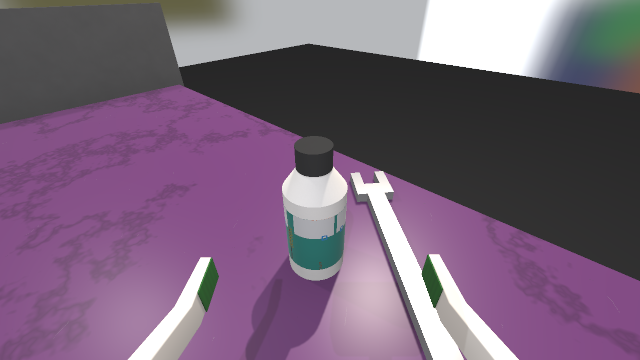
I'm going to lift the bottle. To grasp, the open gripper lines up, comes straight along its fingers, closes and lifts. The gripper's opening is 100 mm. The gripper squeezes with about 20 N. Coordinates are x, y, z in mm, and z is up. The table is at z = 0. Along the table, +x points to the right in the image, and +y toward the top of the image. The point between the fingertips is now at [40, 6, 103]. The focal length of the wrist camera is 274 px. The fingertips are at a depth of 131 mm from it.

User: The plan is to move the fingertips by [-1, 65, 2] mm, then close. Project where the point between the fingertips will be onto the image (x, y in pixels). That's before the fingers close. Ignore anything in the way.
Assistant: [319, 183]

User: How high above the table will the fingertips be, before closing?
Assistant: 105 mm

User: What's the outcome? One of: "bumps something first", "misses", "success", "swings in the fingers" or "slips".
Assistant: misses
